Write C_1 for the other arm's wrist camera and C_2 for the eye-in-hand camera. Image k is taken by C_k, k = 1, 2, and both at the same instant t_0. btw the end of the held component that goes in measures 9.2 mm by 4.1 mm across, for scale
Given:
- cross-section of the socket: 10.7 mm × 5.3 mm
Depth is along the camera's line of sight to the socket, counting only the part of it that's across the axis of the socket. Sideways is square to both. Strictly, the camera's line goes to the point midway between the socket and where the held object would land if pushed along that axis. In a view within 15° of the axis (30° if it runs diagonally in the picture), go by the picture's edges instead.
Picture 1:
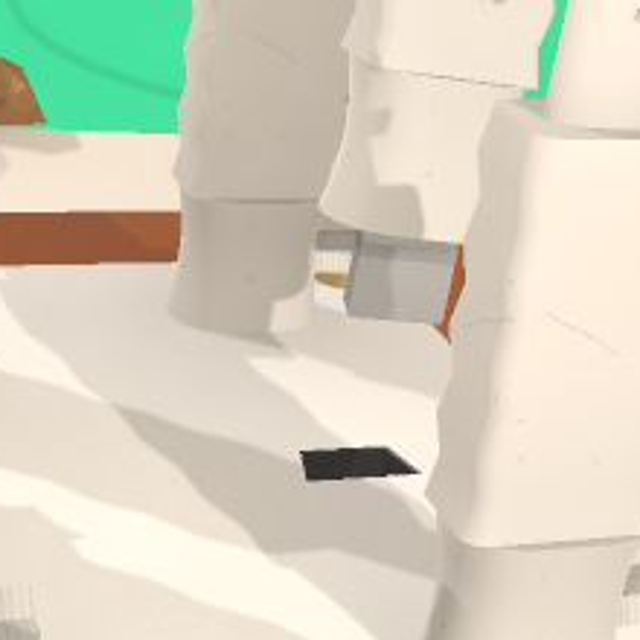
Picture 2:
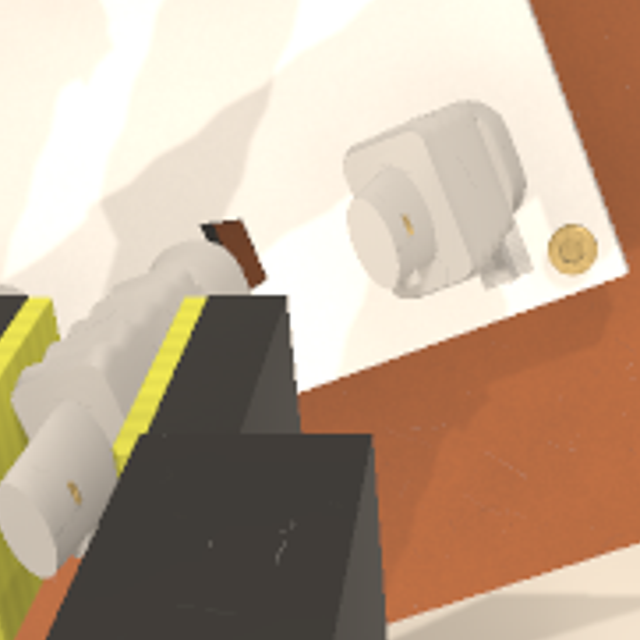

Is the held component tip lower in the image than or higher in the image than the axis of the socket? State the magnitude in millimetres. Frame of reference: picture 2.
Lower, 2.4 mm
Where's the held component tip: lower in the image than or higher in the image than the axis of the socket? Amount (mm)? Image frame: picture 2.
Lower, 2.4 mm
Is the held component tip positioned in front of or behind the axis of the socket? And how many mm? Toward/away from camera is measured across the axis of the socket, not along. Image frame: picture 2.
In front, 1.7 mm
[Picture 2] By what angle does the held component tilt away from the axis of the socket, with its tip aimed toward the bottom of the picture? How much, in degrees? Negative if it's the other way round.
-6.5
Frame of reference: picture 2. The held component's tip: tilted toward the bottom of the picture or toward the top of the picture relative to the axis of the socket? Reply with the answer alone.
Up
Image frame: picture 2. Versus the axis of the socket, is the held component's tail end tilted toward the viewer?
Yes
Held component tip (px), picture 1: (387, 313)
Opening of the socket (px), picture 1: (354, 462)
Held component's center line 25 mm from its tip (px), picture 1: (443, 45)
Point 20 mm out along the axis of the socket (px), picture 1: (382, 260)
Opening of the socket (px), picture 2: (235, 256)
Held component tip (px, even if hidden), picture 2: (222, 286)
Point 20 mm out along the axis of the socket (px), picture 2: (183, 286)
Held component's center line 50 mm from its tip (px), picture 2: (100, 438)
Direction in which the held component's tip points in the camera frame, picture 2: [0.00, -0.33, 0.94]
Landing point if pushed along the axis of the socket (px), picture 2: (256, 265)
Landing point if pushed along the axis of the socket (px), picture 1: (367, 451)
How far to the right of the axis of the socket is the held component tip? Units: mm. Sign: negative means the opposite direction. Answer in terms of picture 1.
1.0
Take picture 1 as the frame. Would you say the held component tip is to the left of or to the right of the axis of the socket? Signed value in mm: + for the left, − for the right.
-1.0
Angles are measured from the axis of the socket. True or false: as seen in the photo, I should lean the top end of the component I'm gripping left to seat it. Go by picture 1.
True
